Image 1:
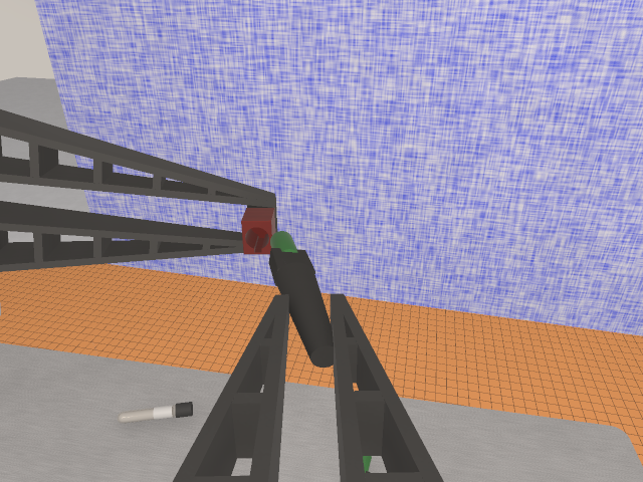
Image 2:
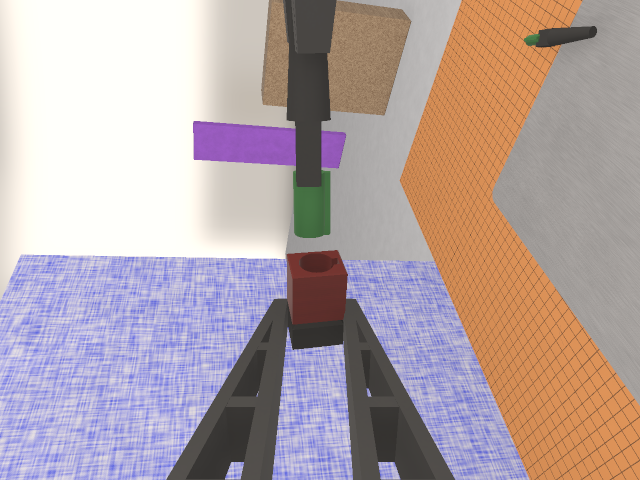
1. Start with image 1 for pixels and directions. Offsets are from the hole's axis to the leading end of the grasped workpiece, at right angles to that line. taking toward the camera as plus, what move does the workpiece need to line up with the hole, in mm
-3.0 mm
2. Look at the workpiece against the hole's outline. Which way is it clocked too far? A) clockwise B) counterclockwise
A
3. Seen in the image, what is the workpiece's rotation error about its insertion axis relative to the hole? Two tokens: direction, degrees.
clockwise 10.3
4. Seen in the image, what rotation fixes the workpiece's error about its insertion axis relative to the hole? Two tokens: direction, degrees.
anticlockwise 10.3
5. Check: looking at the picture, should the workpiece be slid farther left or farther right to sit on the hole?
Farther left
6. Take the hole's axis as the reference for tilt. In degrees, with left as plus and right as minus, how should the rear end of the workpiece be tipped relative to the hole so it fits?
+12.3°
